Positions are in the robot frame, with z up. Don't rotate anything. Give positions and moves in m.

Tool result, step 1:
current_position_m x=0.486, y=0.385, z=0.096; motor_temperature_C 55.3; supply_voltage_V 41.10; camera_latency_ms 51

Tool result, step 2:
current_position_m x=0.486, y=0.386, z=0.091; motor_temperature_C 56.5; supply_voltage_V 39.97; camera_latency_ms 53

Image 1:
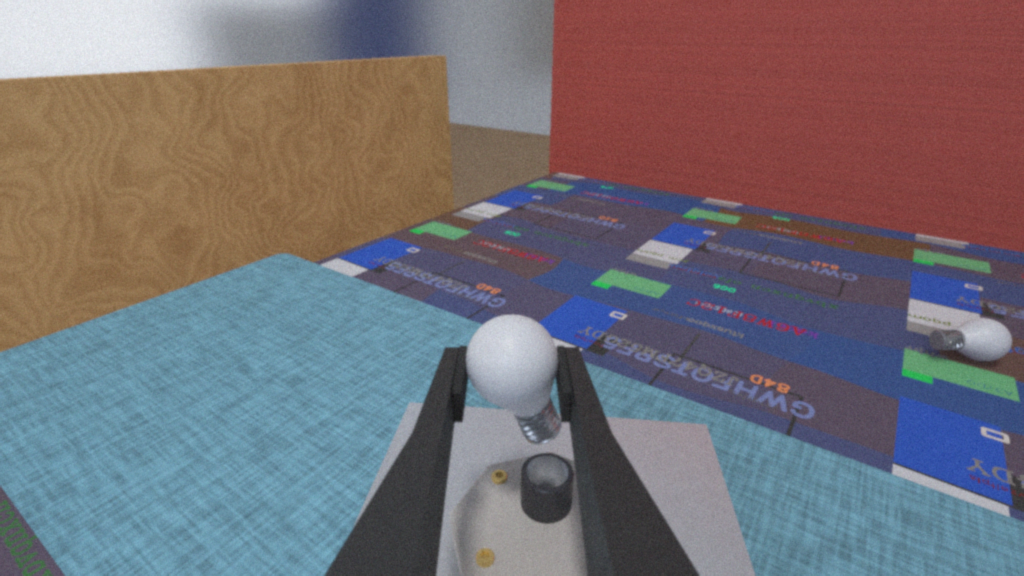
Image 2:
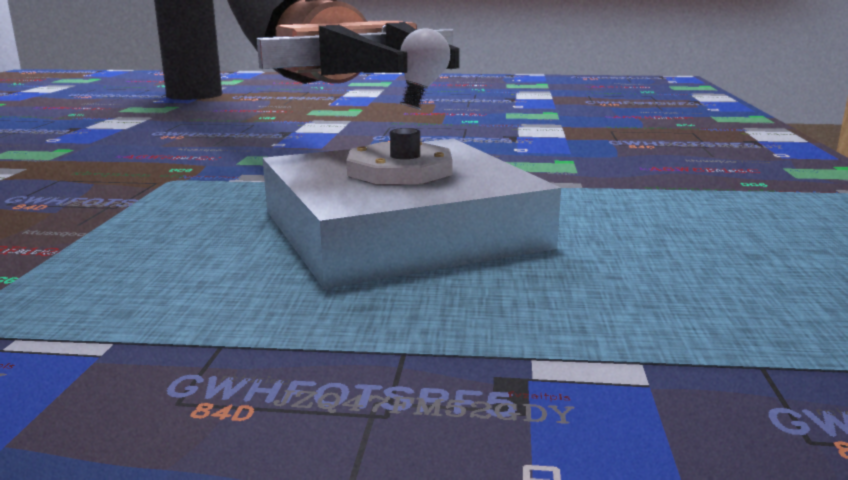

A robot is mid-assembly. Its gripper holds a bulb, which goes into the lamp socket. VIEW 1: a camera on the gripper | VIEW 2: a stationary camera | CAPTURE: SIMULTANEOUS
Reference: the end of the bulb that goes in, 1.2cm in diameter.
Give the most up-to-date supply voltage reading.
39.97 V
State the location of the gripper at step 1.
x=0.486, y=0.385, z=0.096
